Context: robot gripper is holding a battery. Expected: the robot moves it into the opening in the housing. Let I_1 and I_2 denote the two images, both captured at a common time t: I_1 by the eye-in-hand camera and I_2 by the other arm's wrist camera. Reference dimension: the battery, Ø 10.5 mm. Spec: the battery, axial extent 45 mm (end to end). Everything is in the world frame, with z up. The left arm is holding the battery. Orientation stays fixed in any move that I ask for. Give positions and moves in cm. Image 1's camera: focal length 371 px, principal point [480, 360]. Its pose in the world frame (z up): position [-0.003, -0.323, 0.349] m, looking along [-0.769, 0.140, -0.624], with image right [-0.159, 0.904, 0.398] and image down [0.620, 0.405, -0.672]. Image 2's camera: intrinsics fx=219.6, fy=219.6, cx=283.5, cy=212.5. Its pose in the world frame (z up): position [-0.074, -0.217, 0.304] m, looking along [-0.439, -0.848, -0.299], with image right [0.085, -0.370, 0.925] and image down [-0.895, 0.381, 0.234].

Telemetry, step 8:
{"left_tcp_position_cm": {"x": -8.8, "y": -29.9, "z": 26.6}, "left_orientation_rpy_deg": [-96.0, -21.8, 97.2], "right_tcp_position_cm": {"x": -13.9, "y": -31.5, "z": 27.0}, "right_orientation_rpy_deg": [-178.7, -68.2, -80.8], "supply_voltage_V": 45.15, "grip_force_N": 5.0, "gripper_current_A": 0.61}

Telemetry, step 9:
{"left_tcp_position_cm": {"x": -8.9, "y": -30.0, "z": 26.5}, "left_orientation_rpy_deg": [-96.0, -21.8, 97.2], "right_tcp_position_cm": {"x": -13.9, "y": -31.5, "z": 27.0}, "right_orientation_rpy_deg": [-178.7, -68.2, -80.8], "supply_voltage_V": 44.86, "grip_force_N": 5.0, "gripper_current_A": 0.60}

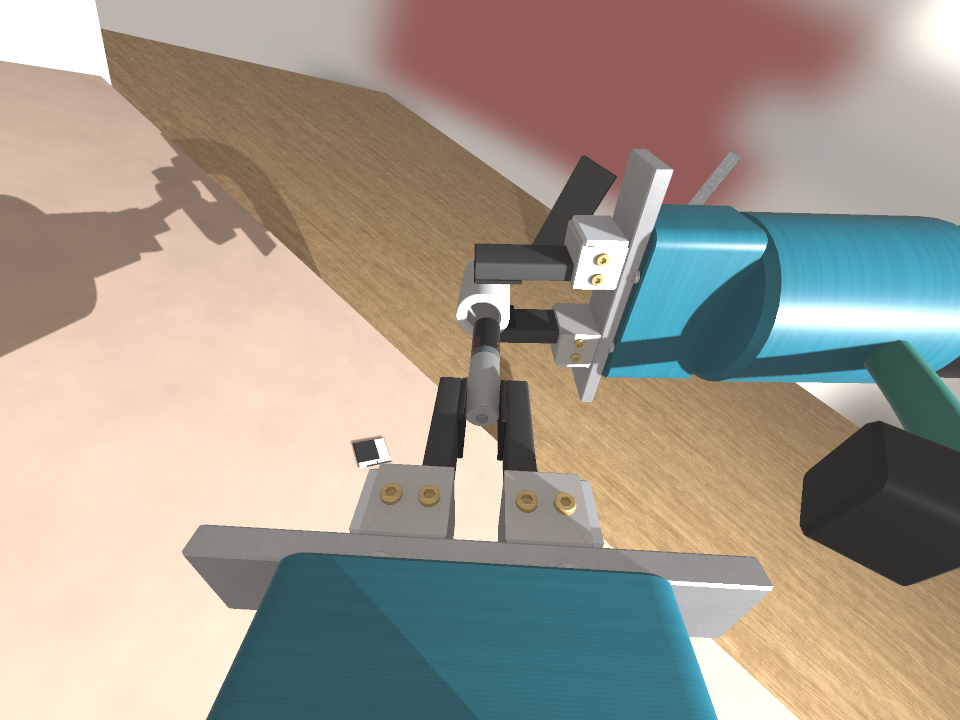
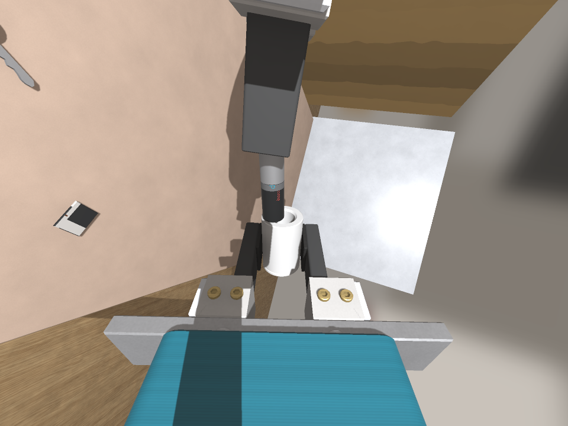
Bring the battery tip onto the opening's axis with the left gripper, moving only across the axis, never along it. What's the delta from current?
{"x": 0.0, "y": -0.3, "z": 0.3}
